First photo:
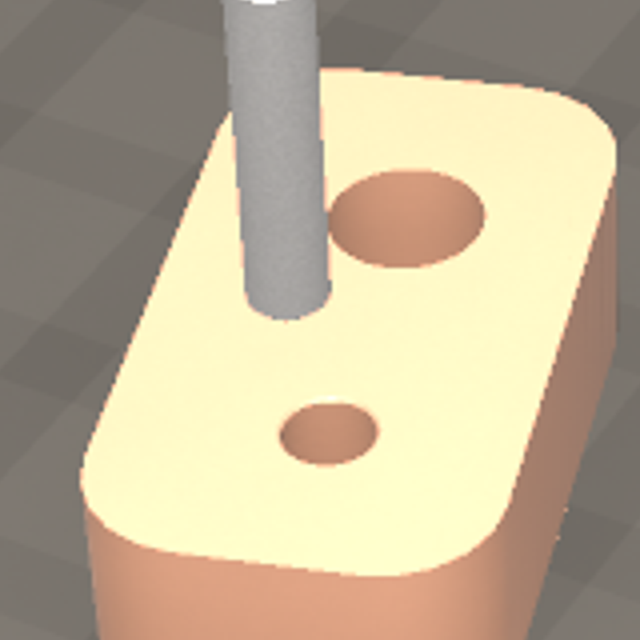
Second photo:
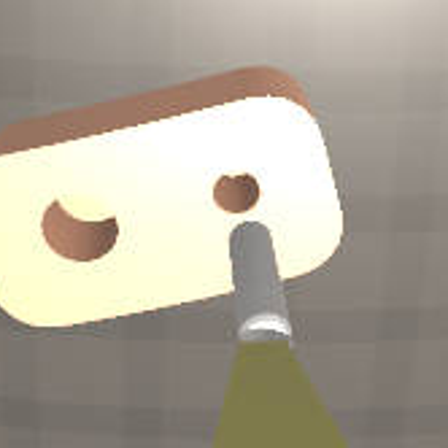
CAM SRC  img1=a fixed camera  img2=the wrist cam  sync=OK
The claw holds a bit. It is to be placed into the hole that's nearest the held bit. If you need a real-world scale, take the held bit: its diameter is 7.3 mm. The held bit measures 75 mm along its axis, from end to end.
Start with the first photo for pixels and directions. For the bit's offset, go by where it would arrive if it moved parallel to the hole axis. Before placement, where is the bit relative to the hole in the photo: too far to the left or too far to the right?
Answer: It's too far to the left.
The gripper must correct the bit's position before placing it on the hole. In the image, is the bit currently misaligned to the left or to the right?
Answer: To the left
